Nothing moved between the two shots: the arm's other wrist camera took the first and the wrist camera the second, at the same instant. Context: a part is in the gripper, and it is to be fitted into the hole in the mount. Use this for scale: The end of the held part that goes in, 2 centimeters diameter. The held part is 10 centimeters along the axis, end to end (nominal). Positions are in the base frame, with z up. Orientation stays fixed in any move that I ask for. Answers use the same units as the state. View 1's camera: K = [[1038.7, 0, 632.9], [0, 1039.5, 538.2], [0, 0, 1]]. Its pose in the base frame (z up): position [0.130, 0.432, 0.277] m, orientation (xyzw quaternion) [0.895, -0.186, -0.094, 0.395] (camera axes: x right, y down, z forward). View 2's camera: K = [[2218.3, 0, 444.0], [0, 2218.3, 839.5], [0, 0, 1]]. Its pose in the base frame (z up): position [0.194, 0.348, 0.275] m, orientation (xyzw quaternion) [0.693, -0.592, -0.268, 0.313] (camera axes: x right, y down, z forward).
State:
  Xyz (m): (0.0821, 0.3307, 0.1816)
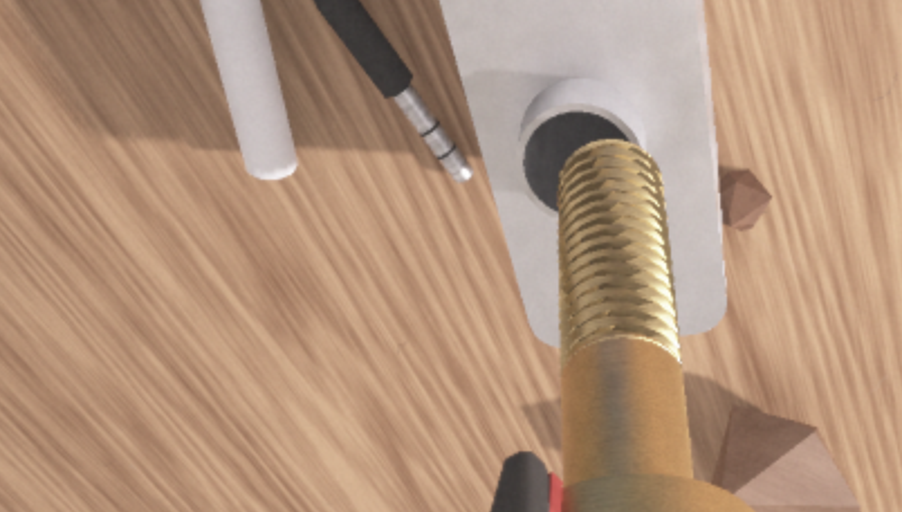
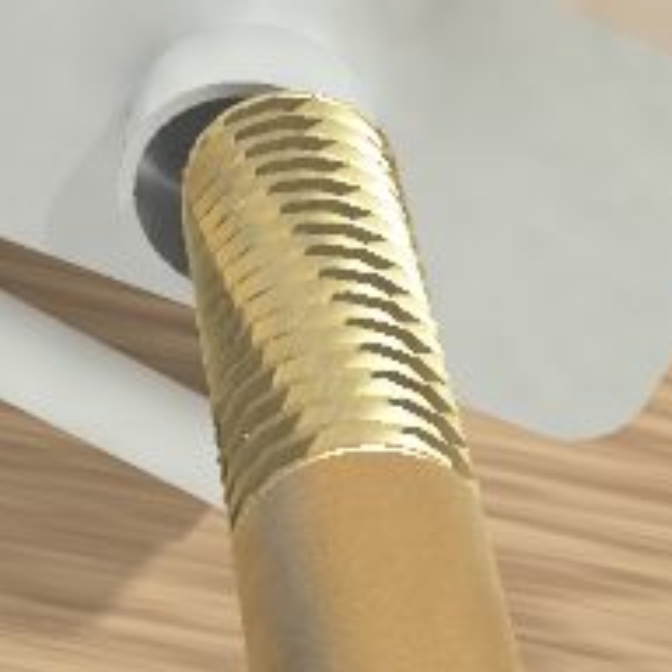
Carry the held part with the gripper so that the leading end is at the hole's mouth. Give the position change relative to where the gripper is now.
(-0.0048, 0.0034, -0.0039)
